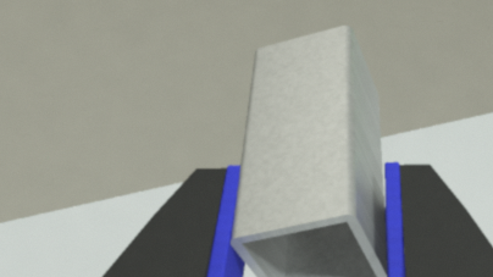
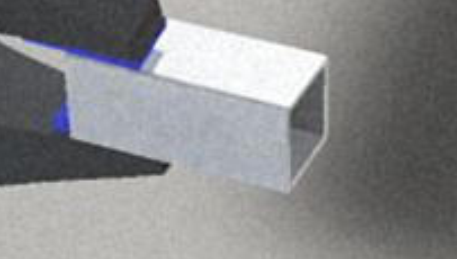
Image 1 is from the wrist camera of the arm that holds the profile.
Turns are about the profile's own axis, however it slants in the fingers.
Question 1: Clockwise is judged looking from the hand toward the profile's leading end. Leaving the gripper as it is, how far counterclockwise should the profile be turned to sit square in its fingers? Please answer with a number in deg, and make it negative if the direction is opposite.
-16

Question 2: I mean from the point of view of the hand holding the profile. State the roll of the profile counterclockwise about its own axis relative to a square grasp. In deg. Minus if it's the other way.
+16

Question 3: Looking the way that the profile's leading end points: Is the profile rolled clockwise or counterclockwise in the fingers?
Counterclockwise

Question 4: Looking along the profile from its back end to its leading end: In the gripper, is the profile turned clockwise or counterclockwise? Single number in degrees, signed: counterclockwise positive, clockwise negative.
+16
